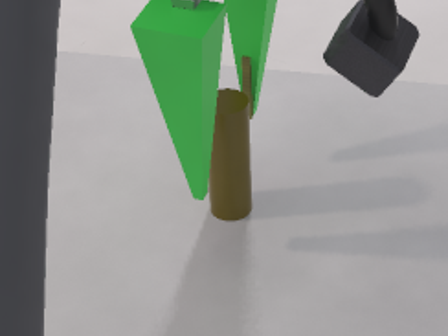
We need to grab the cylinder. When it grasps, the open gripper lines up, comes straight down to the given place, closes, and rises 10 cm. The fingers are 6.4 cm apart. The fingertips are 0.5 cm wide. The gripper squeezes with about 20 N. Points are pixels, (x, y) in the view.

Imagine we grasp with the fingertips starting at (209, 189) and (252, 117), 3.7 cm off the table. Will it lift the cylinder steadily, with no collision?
Yes.
